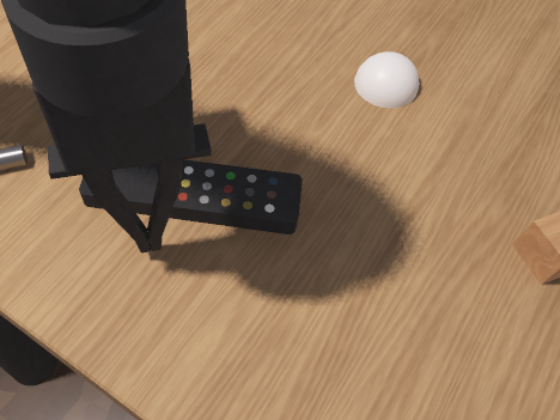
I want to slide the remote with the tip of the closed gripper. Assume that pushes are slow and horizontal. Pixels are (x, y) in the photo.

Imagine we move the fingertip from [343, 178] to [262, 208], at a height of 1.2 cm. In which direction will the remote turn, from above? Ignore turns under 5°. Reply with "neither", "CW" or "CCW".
CW
